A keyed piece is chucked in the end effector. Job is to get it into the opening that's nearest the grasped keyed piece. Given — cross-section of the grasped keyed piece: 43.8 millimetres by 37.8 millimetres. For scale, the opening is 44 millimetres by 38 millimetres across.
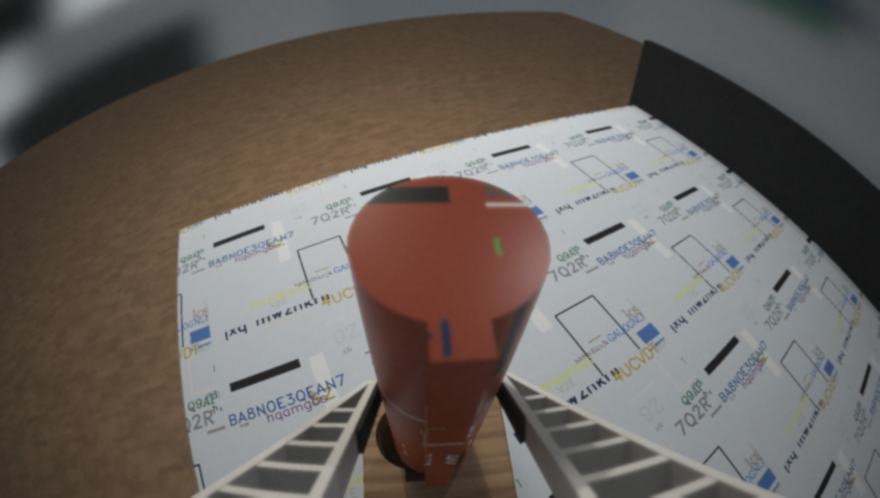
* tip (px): (432, 439)
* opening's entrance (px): (412, 434)
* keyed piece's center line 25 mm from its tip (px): (434, 425)
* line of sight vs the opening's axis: 16 degrees
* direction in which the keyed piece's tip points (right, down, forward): [-0.04, 0.68, 0.73]
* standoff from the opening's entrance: 2.4 mm
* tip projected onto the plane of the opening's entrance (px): (432, 440)
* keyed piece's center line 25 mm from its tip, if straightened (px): (432, 424)
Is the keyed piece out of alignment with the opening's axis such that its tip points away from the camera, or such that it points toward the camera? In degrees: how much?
away, 1 degree
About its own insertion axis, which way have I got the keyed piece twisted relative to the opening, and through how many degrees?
Clockwise, through 2 degrees.
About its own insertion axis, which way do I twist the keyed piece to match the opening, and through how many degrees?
Counterclockwise, through 2 degrees.
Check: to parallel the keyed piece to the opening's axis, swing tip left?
no
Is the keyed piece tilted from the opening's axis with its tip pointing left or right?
left
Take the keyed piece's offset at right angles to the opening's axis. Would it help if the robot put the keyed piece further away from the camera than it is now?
Yes
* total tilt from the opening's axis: 2 degrees
